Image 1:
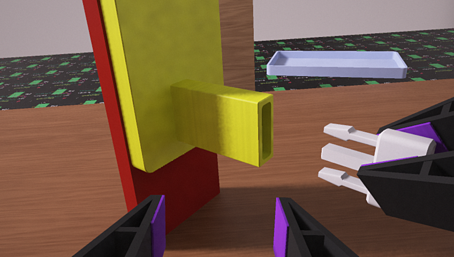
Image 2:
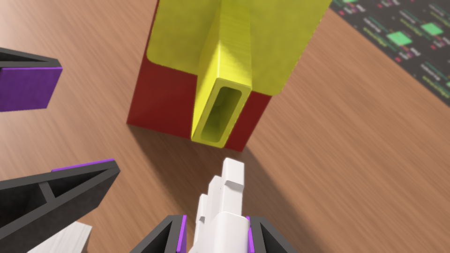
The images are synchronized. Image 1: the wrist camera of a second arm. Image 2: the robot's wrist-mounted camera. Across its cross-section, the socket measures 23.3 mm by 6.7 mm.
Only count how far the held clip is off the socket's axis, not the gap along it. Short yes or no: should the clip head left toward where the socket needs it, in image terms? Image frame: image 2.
Yes
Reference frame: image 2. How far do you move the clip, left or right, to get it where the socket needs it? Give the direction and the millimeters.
1.0 mm left
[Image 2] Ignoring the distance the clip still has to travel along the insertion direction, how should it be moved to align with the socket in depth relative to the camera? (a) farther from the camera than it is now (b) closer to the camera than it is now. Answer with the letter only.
b
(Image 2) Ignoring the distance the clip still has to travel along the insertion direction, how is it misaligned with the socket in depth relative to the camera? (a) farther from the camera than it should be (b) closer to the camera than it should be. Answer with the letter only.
a
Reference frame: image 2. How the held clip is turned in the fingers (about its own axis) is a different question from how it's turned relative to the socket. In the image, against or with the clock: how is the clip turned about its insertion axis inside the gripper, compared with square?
with the clock
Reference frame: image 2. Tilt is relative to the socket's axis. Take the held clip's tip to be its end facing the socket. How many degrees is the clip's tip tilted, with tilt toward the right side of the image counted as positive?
3°
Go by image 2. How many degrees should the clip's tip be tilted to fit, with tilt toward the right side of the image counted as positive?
-3°
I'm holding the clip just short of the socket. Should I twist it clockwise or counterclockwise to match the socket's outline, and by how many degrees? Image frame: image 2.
Counterclockwise, 4 degrees.
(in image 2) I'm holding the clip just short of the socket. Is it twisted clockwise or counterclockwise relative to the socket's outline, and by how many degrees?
Clockwise, 4 degrees.
